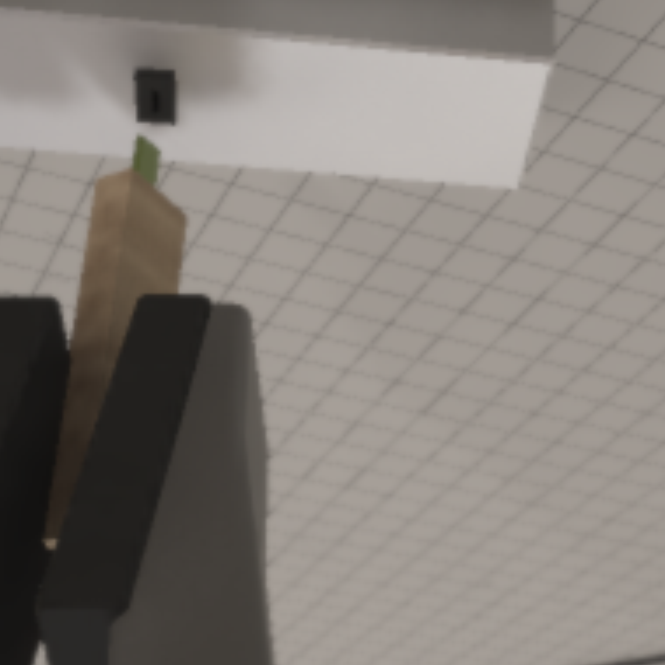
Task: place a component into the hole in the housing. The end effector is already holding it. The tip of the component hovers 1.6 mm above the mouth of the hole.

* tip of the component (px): (150, 143)
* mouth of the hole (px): (155, 101)
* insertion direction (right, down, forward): [0.00, -0.85, 0.53]
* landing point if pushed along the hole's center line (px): (151, 132)
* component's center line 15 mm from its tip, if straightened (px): (134, 259)
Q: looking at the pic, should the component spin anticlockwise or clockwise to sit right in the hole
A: clockwise
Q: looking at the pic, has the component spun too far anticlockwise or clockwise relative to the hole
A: anticlockwise
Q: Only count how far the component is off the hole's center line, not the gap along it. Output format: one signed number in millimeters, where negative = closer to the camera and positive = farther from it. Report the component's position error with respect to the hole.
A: 5.8
